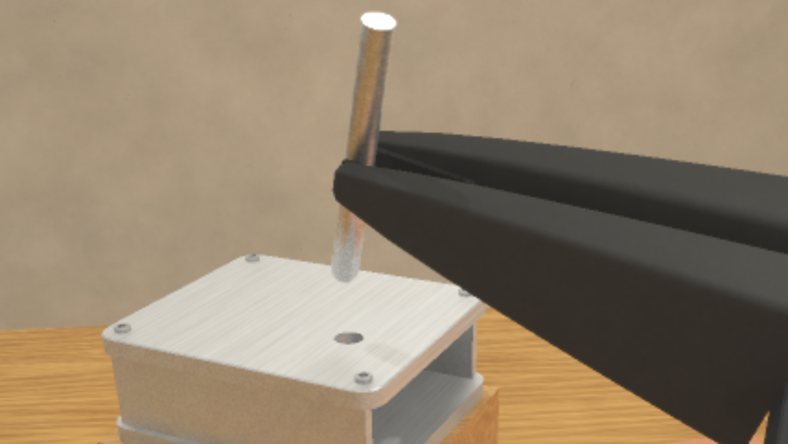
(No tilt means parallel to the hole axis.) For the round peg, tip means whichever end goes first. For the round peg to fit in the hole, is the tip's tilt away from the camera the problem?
Yes
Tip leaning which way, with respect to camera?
Away from the camera.
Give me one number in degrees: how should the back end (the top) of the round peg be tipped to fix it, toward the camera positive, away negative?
-20°
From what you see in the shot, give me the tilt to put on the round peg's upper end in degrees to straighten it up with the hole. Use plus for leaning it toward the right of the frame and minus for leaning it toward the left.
-8°
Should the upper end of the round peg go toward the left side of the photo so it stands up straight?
Yes
